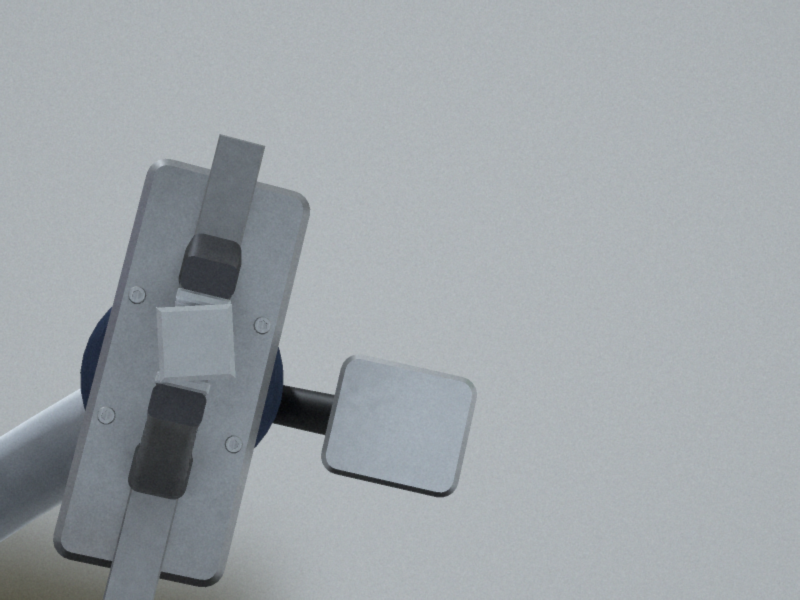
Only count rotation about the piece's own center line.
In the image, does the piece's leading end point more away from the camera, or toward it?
toward
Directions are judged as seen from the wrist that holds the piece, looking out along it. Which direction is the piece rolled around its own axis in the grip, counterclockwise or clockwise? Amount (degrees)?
clockwise, 17 deg
